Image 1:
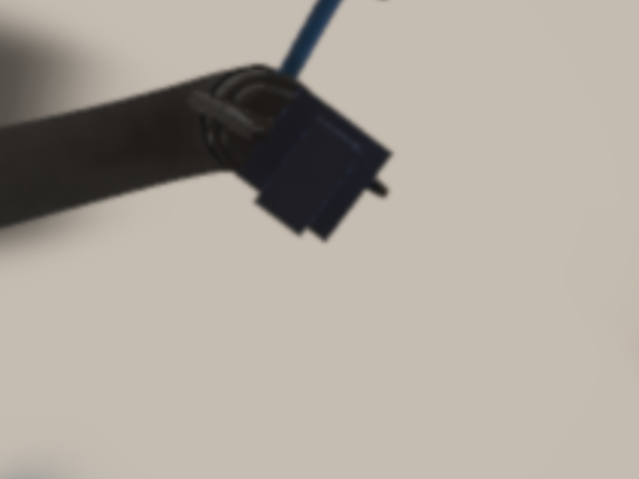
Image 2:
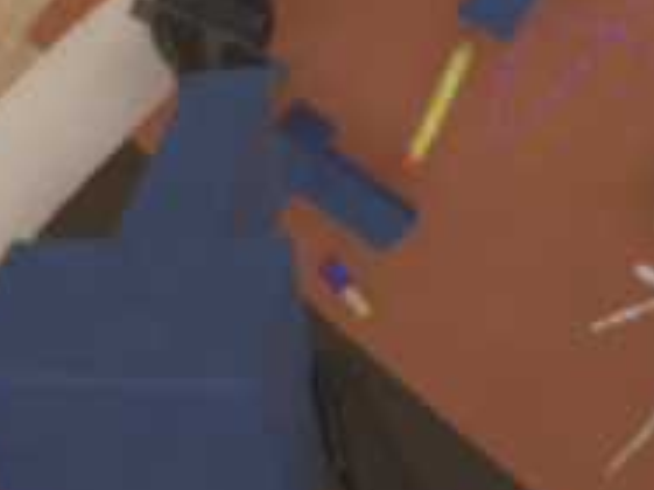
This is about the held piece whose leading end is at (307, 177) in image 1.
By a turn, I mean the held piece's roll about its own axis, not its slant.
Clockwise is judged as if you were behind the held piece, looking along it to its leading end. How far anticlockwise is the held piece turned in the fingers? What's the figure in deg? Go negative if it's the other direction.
12.1
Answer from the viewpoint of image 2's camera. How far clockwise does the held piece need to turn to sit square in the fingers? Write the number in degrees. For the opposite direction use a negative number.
12.1
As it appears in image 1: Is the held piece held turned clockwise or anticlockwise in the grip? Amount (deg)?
Clockwise, 12.1 degrees
